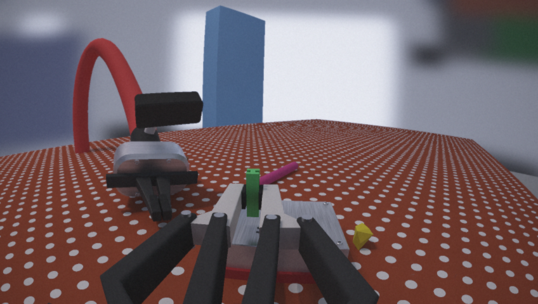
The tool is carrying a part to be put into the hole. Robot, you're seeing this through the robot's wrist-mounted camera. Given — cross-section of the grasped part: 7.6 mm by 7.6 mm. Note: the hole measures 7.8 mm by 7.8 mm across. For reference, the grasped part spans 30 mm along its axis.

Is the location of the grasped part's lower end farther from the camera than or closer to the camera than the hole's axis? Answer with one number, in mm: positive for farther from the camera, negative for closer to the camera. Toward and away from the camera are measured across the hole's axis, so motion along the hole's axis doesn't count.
1.0
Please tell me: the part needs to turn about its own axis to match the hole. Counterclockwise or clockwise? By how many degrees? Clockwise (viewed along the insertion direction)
Can't tell exactly from this view: probably between 31 deg clockwise and 9 deg counterclockwise. A closer look or another angle would help.
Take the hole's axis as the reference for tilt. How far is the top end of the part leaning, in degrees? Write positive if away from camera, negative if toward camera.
-7°
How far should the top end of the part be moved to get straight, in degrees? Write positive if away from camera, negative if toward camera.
+7°
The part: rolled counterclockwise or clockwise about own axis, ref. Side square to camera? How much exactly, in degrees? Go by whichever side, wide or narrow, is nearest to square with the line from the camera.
Hard to tell from this view: somewhere between 10 deg clockwise and 30 deg counterclockwise. I'd look again from closer, or from another side.
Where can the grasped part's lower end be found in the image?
(253, 214)
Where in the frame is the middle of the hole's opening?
(262, 230)
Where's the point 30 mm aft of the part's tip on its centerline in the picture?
(252, 171)
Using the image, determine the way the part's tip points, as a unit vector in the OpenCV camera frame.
[-0.02, 0.95, 0.32]
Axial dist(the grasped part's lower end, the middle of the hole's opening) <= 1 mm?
No
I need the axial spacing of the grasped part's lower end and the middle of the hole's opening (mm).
11.5 mm
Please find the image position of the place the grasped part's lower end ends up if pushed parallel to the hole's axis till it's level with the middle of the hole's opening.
(253, 229)
